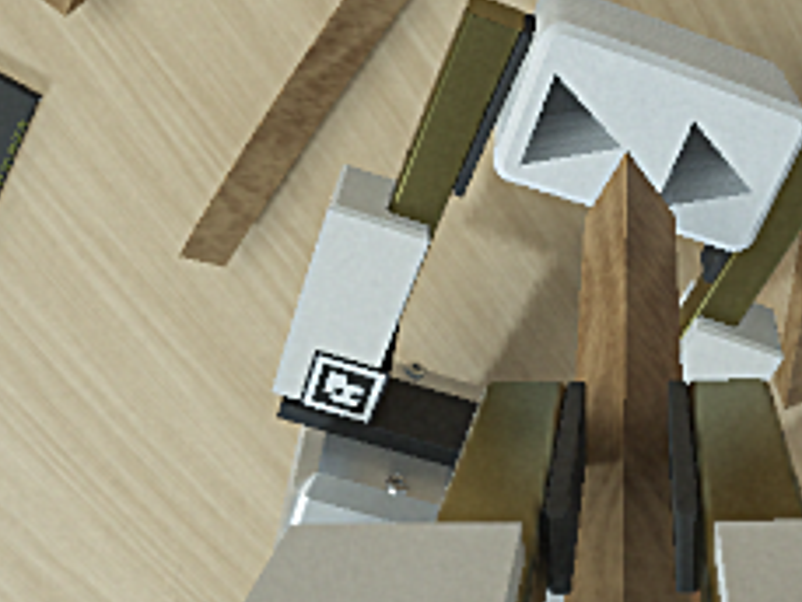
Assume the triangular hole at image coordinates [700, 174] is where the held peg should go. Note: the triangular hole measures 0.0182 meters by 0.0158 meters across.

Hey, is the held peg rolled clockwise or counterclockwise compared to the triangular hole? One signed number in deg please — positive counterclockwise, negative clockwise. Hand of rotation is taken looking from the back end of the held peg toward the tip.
-6
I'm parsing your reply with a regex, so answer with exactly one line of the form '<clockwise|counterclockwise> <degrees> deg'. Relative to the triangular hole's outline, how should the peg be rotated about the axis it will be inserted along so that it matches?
counterclockwise 6 deg
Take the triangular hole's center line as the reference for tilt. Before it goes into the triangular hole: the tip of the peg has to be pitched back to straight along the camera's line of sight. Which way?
Away from the lens
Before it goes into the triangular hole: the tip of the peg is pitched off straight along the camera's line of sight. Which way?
Toward the lens
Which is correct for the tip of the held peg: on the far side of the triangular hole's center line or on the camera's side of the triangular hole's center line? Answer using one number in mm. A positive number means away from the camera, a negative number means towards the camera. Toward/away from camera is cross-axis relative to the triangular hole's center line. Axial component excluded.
-8
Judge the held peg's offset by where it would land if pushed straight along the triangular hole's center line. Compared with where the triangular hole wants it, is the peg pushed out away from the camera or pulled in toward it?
Pulled in
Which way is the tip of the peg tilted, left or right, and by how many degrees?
Right, 7 degrees
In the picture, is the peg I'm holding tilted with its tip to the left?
No
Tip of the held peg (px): (629, 194)
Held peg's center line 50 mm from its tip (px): (627, 410)
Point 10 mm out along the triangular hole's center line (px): (708, 198)
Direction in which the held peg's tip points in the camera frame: [-0.01, -0.71, 0.70]
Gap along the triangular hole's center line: 16 mm
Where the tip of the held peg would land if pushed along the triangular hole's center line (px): (621, 154)
